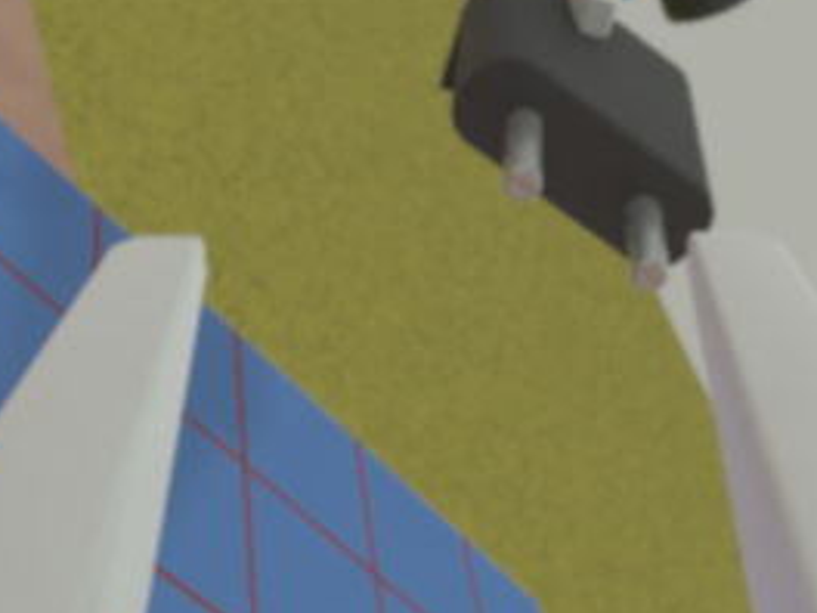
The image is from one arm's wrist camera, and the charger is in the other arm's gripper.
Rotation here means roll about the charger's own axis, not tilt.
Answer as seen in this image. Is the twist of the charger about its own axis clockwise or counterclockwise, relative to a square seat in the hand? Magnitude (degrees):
Clockwise, 20.9 degrees
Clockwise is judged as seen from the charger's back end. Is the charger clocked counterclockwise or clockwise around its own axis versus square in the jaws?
Counterclockwise
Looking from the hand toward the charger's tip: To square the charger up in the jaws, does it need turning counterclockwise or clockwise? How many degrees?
Clockwise, 20.9 degrees
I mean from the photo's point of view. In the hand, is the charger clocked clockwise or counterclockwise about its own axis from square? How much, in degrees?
Clockwise, 20.9 degrees
